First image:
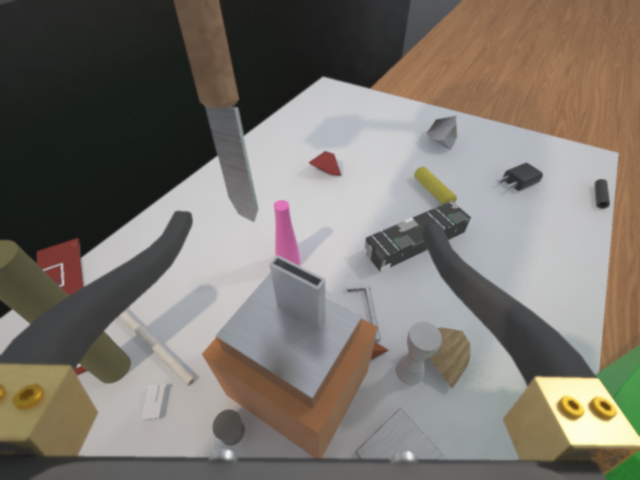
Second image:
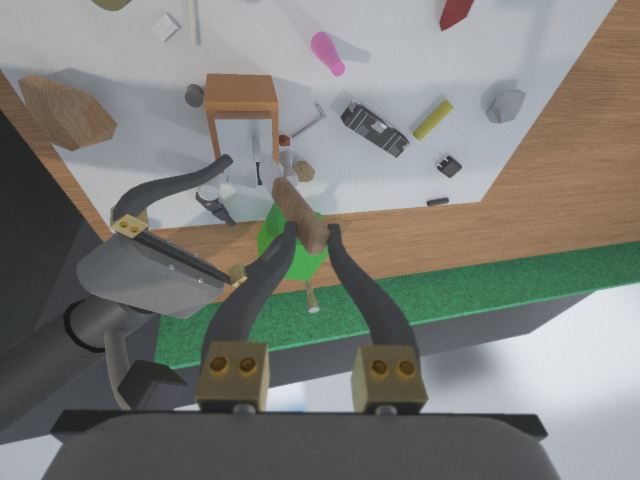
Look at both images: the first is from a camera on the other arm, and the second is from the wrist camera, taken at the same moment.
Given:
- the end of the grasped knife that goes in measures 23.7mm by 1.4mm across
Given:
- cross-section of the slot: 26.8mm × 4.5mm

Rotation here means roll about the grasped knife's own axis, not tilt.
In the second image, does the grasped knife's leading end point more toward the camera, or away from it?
away
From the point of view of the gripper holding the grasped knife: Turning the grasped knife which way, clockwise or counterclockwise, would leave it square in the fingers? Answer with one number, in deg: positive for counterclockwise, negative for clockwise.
+11
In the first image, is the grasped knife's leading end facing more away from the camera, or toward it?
away
